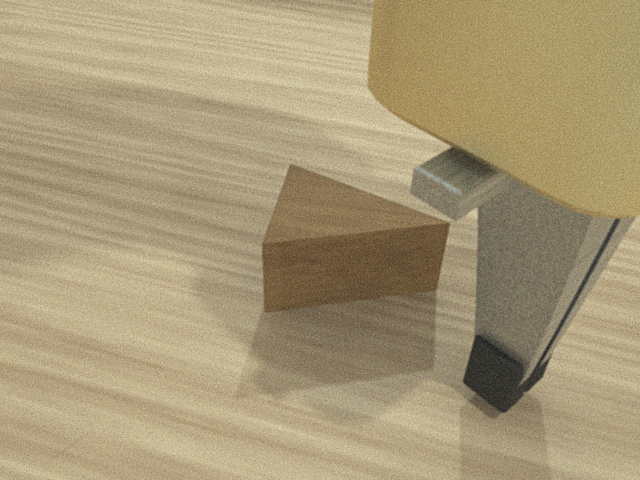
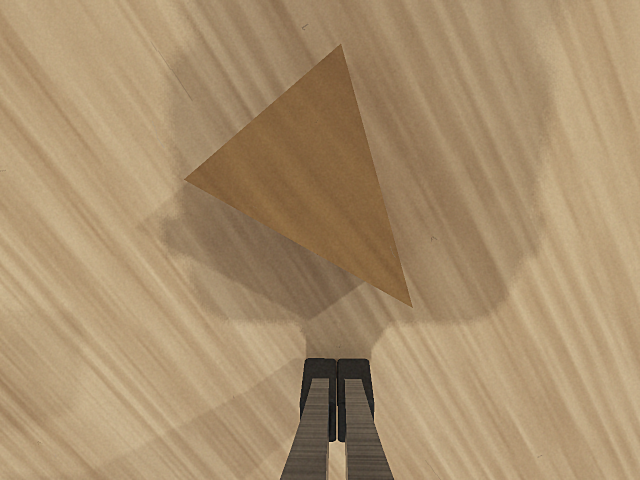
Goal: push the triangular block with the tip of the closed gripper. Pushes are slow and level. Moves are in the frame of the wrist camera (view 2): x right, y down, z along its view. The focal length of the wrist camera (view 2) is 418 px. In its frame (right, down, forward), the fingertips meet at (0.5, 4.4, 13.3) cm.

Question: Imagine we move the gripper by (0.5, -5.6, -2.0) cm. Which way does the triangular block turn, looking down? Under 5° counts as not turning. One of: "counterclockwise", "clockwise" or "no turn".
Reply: counterclockwise
